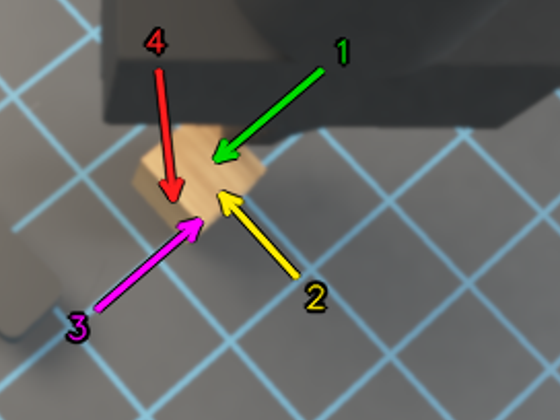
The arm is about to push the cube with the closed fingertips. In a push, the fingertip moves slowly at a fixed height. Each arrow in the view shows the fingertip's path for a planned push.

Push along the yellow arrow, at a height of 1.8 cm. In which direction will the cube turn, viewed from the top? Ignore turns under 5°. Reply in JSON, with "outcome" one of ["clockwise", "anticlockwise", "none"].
{"outcome": "none"}
